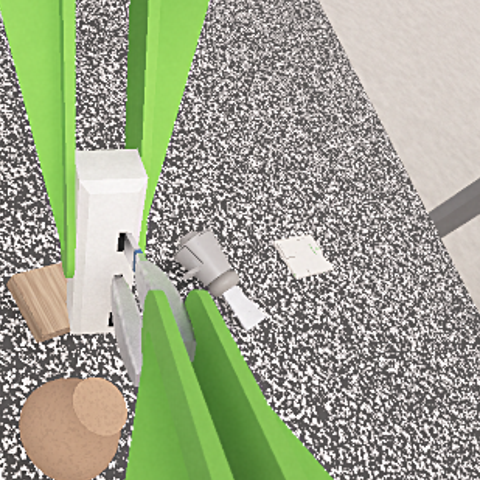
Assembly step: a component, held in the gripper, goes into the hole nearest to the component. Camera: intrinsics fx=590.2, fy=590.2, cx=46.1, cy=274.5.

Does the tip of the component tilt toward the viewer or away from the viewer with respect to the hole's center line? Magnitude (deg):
away, 13°
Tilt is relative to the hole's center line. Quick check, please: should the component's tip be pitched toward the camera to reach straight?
Yes
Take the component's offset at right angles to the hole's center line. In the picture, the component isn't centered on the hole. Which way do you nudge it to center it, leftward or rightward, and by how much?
Leftward, 1 mm
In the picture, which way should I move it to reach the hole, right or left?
left
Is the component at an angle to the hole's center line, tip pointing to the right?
no
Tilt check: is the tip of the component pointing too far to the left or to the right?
left
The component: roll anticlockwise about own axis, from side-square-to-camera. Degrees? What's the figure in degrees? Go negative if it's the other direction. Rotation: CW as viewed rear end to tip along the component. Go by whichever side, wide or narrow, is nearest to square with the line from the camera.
-29
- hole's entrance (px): (122, 241)
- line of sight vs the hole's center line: 41°
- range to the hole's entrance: 15.5 cm
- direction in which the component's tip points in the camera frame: [-0.11, -0.48, 0.87]
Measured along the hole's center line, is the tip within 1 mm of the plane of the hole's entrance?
yes
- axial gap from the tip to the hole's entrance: 1 mm
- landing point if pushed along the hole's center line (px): (126, 240)
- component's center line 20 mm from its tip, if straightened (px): (143, 297)
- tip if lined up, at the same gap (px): (122, 243)
